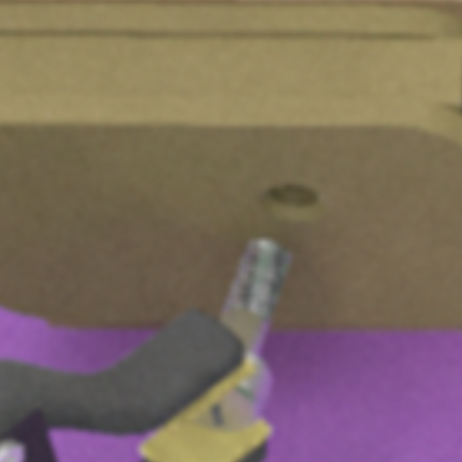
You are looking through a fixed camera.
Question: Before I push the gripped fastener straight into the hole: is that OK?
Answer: No. Swing the gripped fastener's rear end 9° right and 9° away from the camera, pivoting on its tip. Move the gripped fastener 3.1 mm right and 15.6 mm towards the camera. Then slide it straight in.
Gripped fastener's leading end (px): [268, 254]
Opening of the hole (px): [293, 203]
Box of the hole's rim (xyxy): [268, 190, 318, 215]
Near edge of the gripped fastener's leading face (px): [270, 240]
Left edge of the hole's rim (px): [268, 200]
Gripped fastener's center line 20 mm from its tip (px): [236, 344]
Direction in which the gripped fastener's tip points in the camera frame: [0.14, -0.70, 0.70]
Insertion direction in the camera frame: [0.01, -0.82, 0.57]
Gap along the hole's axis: 1.7 mm
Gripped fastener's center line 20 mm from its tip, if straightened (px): [255, 357]
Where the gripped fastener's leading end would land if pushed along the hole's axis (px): [269, 245]
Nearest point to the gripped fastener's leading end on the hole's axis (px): [292, 211]
